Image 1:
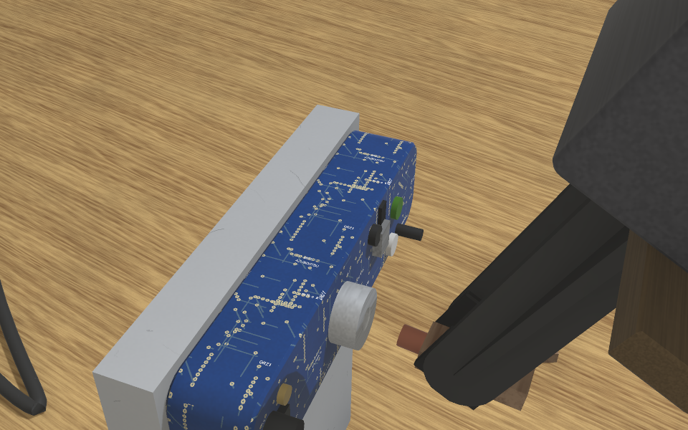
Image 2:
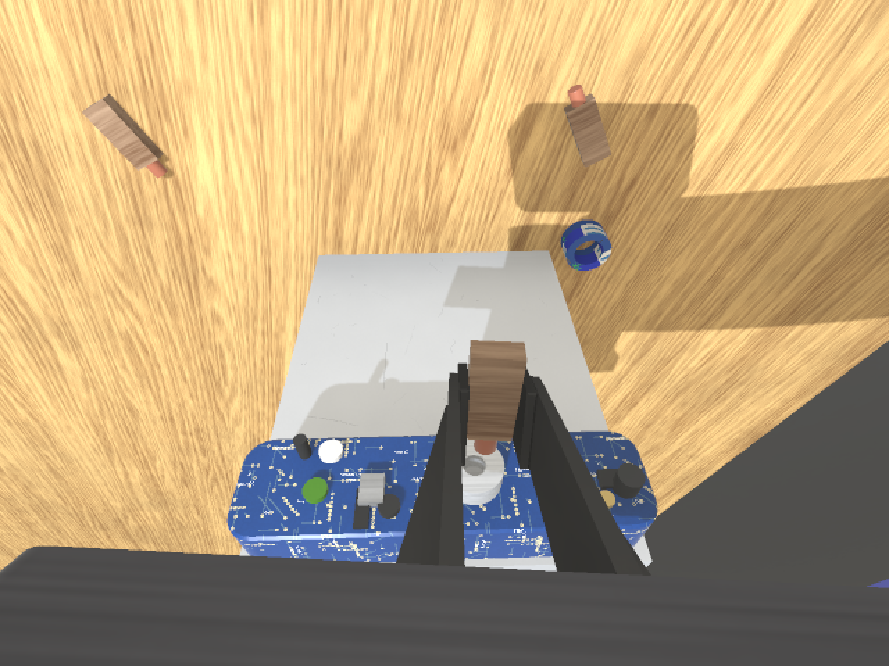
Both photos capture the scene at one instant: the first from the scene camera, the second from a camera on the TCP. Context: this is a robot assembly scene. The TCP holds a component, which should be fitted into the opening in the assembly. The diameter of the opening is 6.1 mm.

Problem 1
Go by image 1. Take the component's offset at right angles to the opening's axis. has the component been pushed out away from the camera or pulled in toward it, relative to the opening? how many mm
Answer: pulled in toward the camera, 1.7 mm
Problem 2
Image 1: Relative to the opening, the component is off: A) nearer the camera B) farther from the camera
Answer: A
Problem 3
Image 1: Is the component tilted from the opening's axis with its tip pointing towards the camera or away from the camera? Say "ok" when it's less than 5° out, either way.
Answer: ok
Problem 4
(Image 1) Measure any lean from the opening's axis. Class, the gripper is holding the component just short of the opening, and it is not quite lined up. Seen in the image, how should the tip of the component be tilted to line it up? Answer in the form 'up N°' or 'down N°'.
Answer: down 5.7°
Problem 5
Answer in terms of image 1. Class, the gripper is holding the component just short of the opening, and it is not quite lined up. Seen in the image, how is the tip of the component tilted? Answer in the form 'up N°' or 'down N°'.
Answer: up 5.7°
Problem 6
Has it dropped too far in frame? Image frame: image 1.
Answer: Yes
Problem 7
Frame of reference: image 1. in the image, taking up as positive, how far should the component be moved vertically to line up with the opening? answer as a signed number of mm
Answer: +1.4 mm
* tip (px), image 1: (400, 334)
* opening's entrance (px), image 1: (366, 319)
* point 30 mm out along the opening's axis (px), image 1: (480, 351)
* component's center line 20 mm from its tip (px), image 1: (476, 364)
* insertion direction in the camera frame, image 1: [-0.93, -0.23, 0.28]
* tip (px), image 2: (484, 446)
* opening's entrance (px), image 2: (474, 464)
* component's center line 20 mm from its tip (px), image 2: (492, 393)
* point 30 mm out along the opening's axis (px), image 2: (480, 399)
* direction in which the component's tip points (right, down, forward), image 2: [-0.03, 0.78, 0.63]
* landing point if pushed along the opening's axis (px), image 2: (482, 465)
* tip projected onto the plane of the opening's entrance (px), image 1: (363, 324)
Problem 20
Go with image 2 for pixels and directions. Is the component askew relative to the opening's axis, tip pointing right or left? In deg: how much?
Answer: 0.6° left
